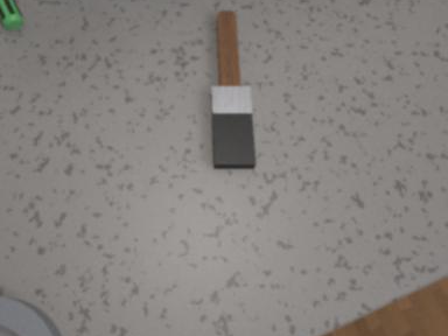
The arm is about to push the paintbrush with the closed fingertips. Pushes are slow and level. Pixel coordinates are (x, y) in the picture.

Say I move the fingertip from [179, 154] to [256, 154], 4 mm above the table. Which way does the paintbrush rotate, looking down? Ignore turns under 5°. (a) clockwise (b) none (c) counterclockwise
c
